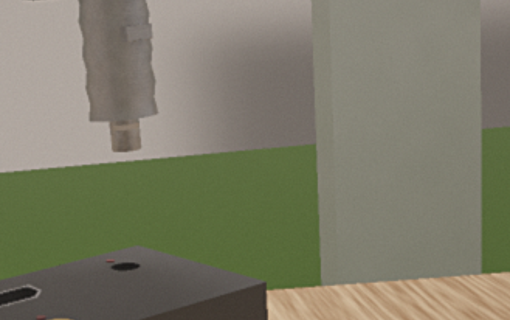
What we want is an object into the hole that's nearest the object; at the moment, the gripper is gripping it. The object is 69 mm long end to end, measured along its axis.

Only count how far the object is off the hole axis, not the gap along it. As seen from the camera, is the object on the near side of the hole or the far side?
near
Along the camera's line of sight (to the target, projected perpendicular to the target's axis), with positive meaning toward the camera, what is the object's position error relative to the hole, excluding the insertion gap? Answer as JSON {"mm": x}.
{"mm": 2}
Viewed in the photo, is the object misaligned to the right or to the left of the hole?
Right
